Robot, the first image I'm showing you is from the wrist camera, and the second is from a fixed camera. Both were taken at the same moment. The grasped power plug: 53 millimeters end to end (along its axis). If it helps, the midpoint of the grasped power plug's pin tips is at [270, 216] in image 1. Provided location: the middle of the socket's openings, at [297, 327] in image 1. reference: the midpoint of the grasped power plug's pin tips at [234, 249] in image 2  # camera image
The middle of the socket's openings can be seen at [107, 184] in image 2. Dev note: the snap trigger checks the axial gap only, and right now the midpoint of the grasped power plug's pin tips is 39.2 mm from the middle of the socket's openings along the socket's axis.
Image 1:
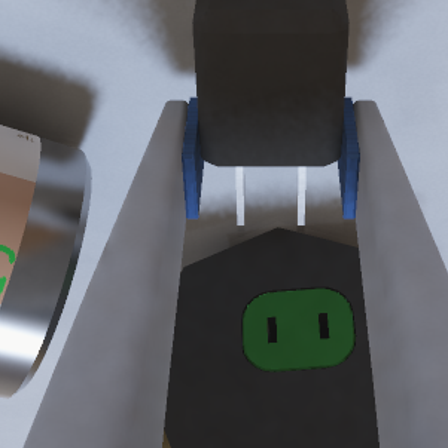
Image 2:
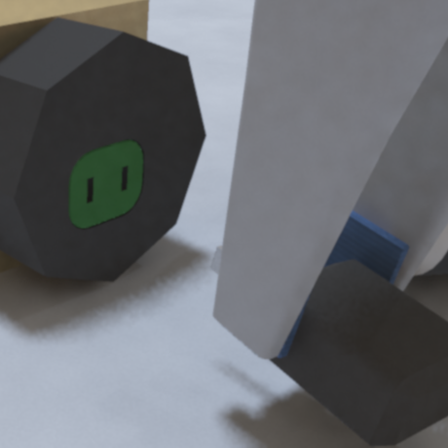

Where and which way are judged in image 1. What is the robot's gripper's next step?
Tilt the grasped power plug's back end 6° to the left and 11° toward the viewer, pivoting on its tip. Move the grasped power plug 2.5 mm to the right and 5.0 mm toward the viewer. Then push it straight in.
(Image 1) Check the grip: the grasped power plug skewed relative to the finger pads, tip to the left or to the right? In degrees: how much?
0°
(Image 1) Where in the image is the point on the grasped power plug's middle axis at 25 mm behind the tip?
[270, 122]
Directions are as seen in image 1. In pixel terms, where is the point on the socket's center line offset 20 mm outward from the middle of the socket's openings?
[291, 283]
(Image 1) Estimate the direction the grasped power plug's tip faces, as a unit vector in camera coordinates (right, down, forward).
[0.00, 0.82, 0.58]
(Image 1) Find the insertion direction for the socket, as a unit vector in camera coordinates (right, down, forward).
[0.09, 0.68, 0.72]
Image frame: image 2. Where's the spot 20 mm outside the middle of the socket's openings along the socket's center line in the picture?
[165, 208]
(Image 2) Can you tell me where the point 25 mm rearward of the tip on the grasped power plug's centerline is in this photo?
[320, 314]
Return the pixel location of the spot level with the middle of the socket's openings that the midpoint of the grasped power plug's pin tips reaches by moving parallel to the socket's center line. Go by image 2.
[114, 198]
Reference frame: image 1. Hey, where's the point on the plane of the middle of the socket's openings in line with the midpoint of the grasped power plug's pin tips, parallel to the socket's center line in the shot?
[285, 311]
